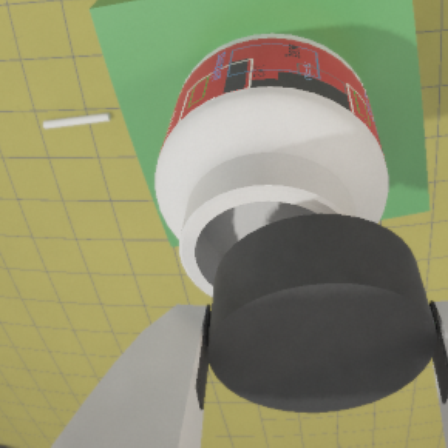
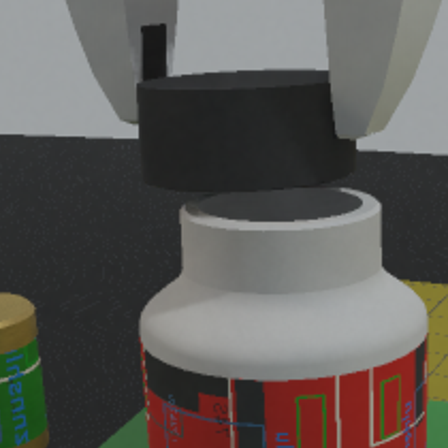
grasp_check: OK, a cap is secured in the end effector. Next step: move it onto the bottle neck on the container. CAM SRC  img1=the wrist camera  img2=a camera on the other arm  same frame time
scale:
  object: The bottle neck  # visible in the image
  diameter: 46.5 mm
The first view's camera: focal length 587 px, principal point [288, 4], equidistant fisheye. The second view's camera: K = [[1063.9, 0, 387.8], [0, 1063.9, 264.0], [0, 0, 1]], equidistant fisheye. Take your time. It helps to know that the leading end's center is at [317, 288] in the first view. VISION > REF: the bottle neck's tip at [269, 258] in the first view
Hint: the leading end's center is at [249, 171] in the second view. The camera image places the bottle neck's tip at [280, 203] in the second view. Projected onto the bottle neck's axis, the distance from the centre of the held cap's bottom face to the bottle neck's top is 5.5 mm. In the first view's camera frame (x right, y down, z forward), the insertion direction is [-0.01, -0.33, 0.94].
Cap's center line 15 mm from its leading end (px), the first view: [321, 333]
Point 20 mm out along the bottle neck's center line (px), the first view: [268, 317]
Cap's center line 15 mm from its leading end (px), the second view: [246, 109]
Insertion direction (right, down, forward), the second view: [0.00, 0.96, 0.27]
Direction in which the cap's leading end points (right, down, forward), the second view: [0.02, 0.97, 0.26]
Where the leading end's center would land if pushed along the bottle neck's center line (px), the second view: [249, 194]
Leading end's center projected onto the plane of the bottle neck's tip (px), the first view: [316, 273]
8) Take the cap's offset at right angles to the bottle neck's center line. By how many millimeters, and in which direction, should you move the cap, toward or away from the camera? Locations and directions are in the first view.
6 mm toward the camera
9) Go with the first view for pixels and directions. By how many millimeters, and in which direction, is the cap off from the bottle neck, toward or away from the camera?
6 mm away from the camera
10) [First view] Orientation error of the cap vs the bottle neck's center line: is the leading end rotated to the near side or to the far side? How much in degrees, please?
0°
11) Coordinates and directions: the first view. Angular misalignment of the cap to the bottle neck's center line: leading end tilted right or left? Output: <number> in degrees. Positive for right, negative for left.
-1
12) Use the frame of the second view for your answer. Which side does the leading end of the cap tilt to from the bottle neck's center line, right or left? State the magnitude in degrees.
1° right
